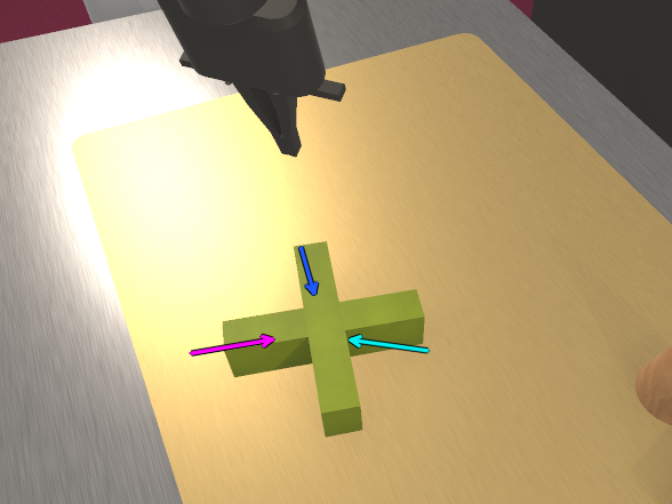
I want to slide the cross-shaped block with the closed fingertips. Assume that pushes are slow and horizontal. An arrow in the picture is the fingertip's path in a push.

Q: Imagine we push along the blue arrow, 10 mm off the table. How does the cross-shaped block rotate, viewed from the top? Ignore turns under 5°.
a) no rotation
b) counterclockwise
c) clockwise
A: a
